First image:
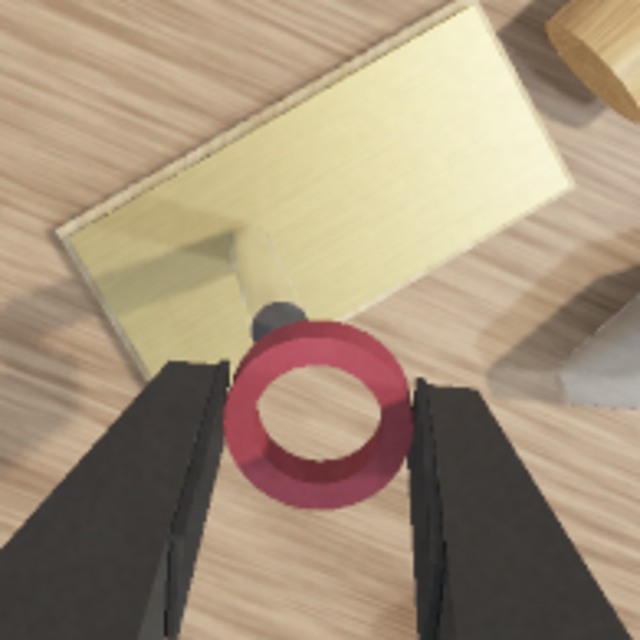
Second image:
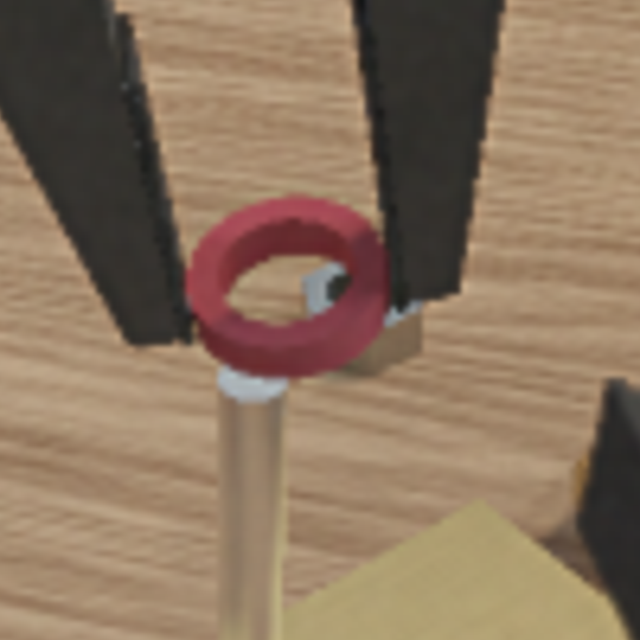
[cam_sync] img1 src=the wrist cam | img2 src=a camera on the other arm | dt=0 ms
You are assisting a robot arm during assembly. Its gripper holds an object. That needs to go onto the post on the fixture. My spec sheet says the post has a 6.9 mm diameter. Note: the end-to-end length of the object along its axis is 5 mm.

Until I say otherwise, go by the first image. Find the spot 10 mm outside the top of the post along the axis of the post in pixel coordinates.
[288, 352]
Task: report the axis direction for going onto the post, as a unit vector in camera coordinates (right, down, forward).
[-0.09, -0.11, 0.99]
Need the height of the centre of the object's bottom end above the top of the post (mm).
13.0
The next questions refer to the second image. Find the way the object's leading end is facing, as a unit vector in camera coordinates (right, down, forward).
[0.25, 0.76, 0.60]
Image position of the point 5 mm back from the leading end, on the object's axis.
[286, 270]
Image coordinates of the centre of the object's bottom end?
[292, 305]
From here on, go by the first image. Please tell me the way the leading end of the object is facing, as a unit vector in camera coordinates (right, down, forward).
[0.06, -0.26, 0.96]
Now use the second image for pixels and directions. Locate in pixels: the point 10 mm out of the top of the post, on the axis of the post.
[253, 301]
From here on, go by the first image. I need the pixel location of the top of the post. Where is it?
[280, 330]
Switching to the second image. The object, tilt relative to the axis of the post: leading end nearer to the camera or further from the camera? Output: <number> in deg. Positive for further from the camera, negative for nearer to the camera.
10
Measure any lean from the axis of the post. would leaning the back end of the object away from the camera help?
yes
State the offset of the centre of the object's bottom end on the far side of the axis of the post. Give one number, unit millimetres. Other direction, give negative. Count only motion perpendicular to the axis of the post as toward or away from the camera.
-4.3
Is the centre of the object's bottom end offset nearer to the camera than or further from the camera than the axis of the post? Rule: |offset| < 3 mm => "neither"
nearer
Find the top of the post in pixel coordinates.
[252, 378]
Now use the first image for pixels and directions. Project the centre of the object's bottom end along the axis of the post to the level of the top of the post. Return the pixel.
[307, 371]
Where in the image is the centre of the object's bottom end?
[319, 403]
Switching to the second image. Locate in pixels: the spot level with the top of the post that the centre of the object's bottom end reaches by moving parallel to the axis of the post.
[290, 406]
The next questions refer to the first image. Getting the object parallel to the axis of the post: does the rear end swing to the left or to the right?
right
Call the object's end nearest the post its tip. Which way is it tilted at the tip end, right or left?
right
